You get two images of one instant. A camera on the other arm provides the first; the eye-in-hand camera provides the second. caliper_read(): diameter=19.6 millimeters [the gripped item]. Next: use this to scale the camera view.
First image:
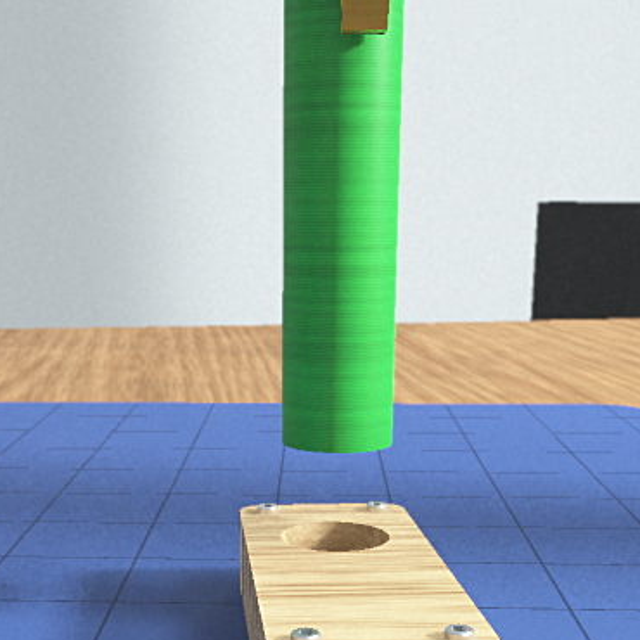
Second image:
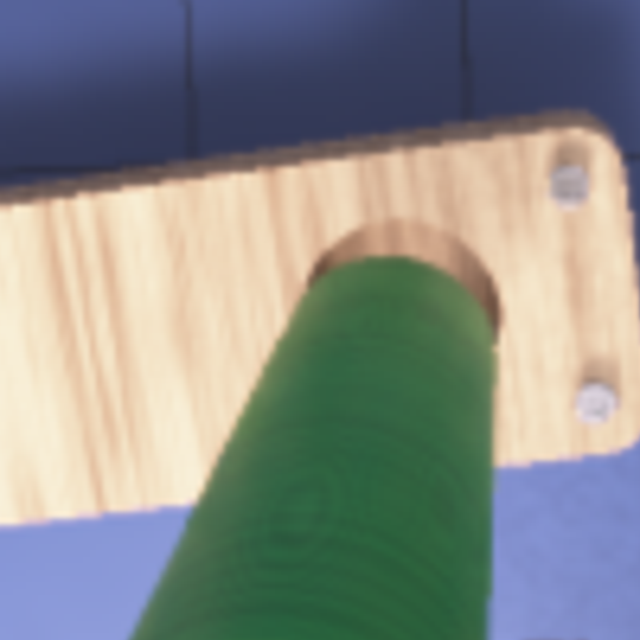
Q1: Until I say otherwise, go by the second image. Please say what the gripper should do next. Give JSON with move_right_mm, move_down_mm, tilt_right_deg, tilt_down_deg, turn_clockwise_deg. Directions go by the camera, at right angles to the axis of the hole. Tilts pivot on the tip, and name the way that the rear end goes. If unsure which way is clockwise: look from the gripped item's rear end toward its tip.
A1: {"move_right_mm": -0.1, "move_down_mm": 0.0, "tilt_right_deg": 0, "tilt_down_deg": 0, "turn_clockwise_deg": 0}
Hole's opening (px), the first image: (334, 536)
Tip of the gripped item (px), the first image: (336, 442)
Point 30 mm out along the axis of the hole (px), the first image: (337, 372)
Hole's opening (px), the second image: (400, 318)
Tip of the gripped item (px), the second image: (388, 362)
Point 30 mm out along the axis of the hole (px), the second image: (377, 399)
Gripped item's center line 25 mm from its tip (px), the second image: (368, 442)
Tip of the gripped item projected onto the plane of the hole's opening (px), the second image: (400, 318)
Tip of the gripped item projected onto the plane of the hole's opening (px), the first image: (334, 535)
